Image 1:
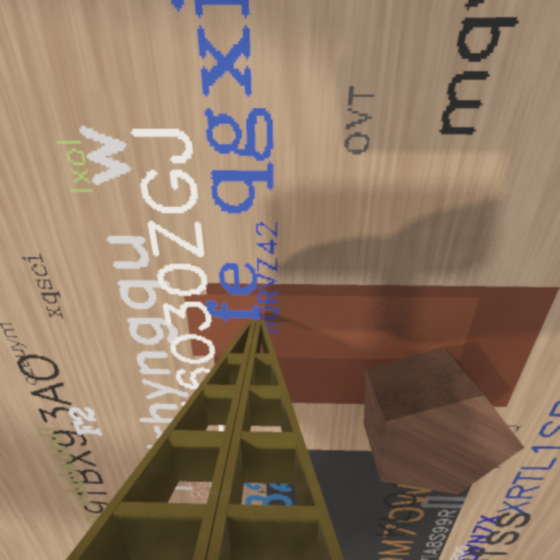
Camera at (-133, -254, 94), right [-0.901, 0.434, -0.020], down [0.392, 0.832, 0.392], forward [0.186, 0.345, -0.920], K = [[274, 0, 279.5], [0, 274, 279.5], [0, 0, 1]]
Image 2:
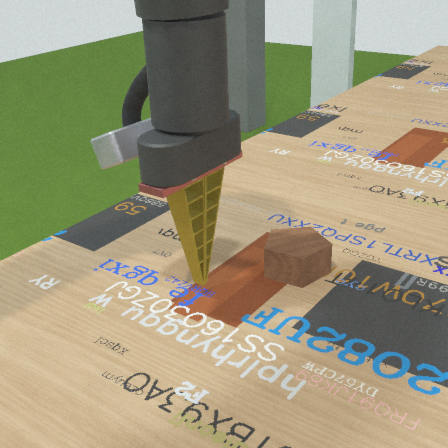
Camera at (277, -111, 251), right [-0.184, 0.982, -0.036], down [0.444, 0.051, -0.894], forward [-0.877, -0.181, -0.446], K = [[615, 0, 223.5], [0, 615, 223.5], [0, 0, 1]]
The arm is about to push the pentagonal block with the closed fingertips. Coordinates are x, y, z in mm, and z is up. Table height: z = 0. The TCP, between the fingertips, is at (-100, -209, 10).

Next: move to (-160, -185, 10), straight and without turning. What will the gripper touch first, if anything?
Nothing

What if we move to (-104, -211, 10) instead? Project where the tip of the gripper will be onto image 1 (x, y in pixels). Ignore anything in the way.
(264, 319)

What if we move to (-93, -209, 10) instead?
(239, 336)

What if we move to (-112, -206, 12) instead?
(291, 323)

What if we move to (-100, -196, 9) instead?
(272, 352)
